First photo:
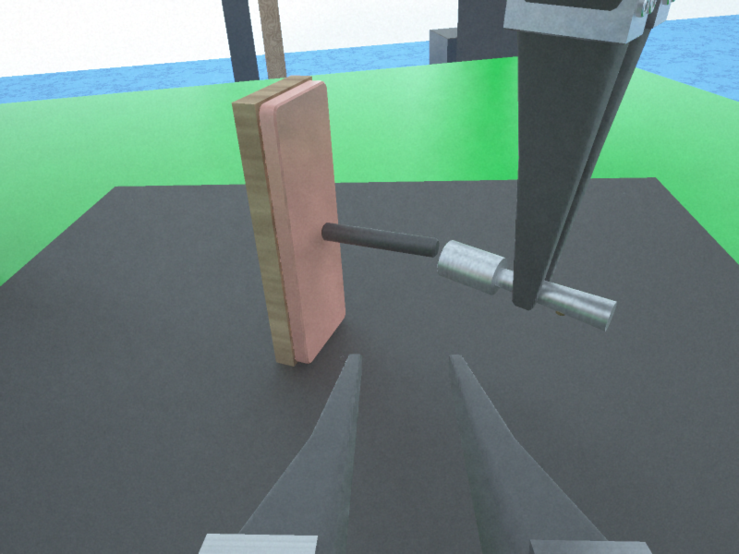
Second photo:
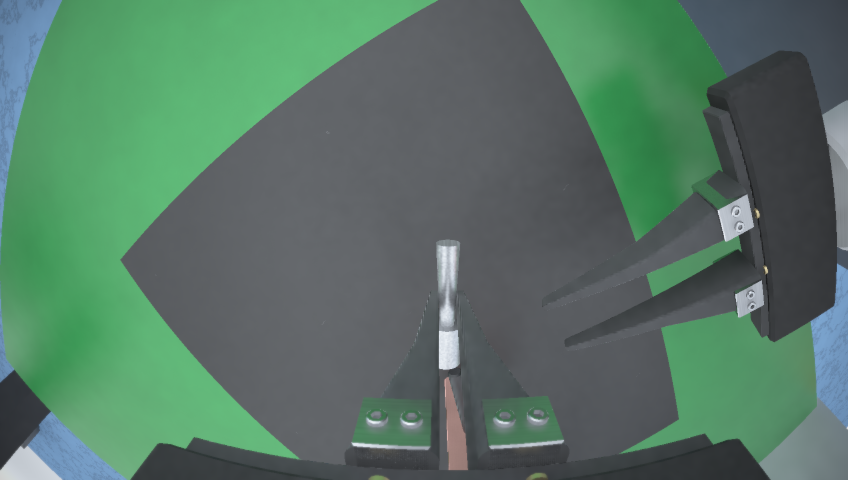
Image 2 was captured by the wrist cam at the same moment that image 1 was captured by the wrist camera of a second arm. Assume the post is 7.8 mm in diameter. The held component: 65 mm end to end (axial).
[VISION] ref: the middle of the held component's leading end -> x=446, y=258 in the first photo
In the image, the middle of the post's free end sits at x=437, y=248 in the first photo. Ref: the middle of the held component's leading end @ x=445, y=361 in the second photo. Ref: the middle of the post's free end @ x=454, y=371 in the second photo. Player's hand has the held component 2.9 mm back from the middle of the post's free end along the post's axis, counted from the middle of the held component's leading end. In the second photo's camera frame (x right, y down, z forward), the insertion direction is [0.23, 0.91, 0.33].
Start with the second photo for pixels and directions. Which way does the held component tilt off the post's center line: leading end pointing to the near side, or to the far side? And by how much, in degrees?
Near side, 3°

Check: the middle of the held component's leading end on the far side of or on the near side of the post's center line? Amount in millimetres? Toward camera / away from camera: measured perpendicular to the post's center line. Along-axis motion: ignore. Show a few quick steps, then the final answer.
The second photo: leading end at x=445, y=361, post at x=454, y=371
The first photo: leading end at x=446, y=258, post at x=437, y=248
Let g be the gap along the axis, d the offset away from the second photo's camera, and s the offset to the right in the second photo
s ≈ -3.1 mm
In the second photo it looks 6.3 mm out along the axis: 0.76 g + 0.65 d + 0.01 s = 6.3
In the first photo it looks 3.3 mm across the axis (down is positive): 0.8 d + 0.6 s = 3.3
Solving: g = 2.8 mm, d = 6.4 mm
Final answer: Far side, 6.4 mm

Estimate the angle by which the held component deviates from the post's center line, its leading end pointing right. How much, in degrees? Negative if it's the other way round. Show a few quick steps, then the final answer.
Leading end at x=445, y=361
50 mm back along its center line: x=447, y=273
If it were straight, that would be at x=423, y=279
The difference has a component of 24.6 px right
At about 2.14 px/mm, that's 24.6 / 2.14 = 11.5 mm
Its back end leans asin(11.5 / 50) = 13° that way, so its leading end points left
Final answer: -13

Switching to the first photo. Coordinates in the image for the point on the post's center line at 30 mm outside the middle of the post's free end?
x=514, y=259

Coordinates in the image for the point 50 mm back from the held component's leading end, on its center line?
x=568, y=301

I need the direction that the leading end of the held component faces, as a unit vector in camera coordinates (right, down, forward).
[-0.82, -0.33, 0.47]

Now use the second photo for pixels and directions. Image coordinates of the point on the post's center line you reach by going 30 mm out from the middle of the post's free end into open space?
x=442, y=325

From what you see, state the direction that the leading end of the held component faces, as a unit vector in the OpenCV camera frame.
[0.01, 0.96, 0.28]

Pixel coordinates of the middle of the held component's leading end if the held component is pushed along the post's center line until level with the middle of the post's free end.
x=446, y=365

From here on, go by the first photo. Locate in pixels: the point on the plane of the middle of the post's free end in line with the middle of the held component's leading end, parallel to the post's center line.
x=439, y=256
